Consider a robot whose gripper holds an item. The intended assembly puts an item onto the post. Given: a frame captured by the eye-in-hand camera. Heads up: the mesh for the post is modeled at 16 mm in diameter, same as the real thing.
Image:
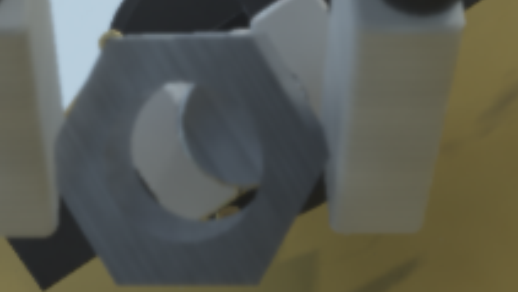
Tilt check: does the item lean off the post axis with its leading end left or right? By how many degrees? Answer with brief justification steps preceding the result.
Leading end at (203, 148)
10 mm back along its center line: (188, 158)
If it were straight, that would be at (199, 157)
The difference has a component of 11.0 px left
At about 9.54 px/mm, that's 11.0 / 9.54 = 1.2 mm
Its back end leans asin(1.2 / 10) = 7° that way, so its leading end points right
Answer: 7 degrees right

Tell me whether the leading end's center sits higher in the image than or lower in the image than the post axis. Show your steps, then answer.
Leading end at (203, 148), post at (244, 122)
Gap along the axis ≈ 4.6 mm
Pushed straight on, it lands at (204, 144)
Its miss has a component of 21.6 px down in the image
Scale that way ≈ 8.63 px/mm
Offset = 21.6 / 8.63 = 2.5 mm
Answer: lower

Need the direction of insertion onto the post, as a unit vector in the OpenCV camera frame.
[0.02, -0.10, 0.99]

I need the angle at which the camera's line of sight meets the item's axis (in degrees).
11

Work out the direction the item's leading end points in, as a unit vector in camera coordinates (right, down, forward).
[0.13, -0.11, 0.98]

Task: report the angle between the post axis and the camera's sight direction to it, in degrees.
5

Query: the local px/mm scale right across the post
8.7

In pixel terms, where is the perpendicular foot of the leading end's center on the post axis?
(244, 125)

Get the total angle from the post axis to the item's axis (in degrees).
7
